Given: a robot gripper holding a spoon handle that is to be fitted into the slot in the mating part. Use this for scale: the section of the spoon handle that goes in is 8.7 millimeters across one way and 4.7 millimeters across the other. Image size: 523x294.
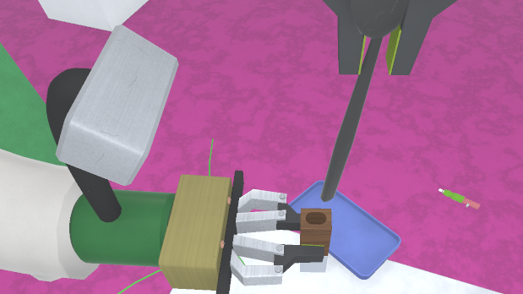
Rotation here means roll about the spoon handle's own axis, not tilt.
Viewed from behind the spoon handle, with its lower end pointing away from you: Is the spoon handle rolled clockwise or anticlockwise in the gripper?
anticlockwise

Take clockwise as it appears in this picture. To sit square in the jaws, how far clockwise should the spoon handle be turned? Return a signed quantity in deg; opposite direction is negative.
+23

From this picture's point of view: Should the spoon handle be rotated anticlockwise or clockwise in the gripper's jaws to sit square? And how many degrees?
23° clockwise

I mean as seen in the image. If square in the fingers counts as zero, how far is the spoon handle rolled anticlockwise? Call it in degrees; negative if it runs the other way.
+23
